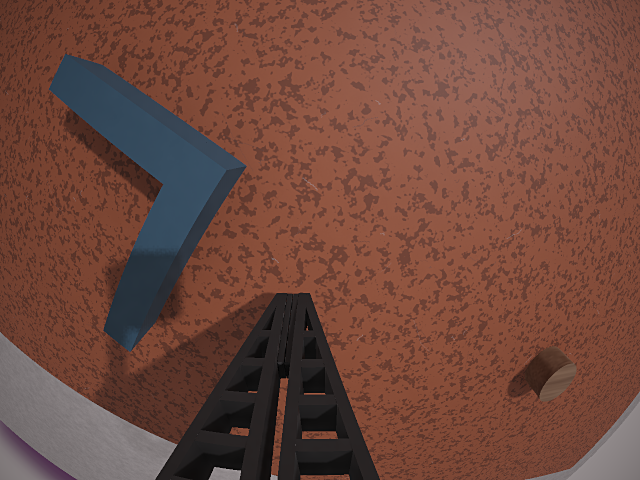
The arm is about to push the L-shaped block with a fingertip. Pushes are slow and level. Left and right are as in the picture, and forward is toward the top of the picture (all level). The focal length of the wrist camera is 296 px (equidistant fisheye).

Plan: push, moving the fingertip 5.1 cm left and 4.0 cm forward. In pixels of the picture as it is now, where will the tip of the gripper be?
(169, 209)

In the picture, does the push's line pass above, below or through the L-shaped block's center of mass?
Through it

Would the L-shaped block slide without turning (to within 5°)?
Yes
